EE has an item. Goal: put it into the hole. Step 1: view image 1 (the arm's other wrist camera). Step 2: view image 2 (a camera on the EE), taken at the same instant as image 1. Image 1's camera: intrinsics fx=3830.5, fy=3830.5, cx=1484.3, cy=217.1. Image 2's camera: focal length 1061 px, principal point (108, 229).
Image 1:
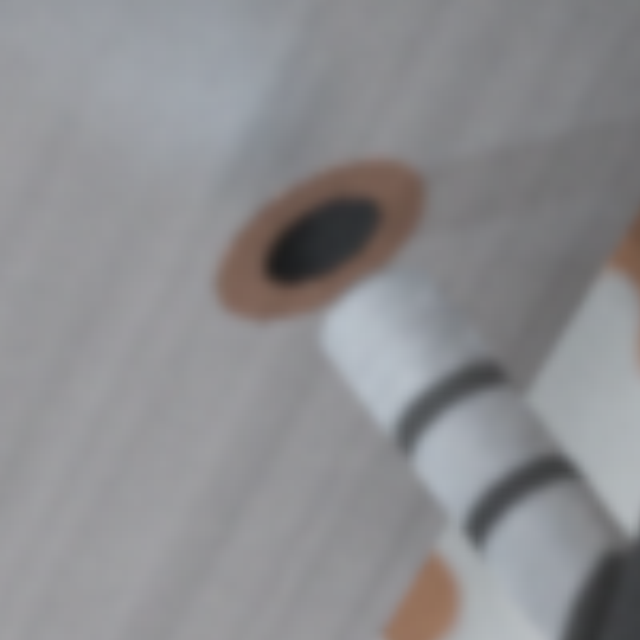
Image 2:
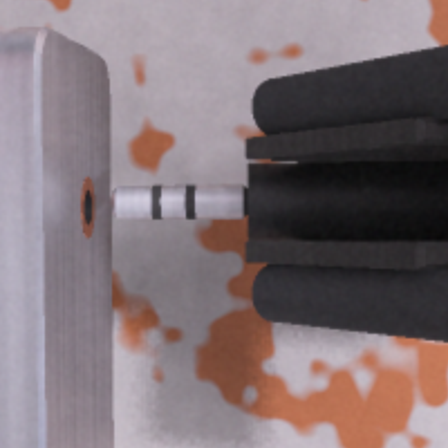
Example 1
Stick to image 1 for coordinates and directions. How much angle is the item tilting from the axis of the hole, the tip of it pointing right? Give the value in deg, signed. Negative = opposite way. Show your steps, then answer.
Tip at (367, 298)
10 mm back along its center line: (565, 558)
If it were straight, that would be at (553, 560)
The difference has a component of 10.8 px right
At about 37.8 px/mm, that's 10.8 / 37.8 = 0.3 mm
Its back end leans asin(0.3 / 10) = 2° that way, so its tip points left
Answer: -2
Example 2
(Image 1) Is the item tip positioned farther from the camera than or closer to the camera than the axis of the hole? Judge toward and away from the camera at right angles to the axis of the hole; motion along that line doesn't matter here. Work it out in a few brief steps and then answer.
Image 1: tip at (367, 298), hole at (321, 239)
Image 2: tip at (113, 202), hole at (87, 207)
Let g be the gap along the axis, d the offset away from image 1's camera, and s the offset to the right in image 1
s ≈ 0.1 mm
In image 1 it looks 2.1 mm out along the axis: 0.86 g + 0.52 d = 2.1
In image 2 it looks -0.5 mm across the axis (down is positive): 0.69 d - 0.72 s = -0.5
Solving: g = 2.8 mm, d = -0.6 mm
Answer: Closer
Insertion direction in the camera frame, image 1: [-0.61, -0.71, 0.36]
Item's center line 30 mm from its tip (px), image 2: (410, 200)
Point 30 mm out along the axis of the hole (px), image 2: (382, 206)
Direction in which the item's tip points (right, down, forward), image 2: [-0.99, 0.00, 0.17]
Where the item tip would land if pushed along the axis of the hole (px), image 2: (87, 202)
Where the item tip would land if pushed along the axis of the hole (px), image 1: (318, 228)
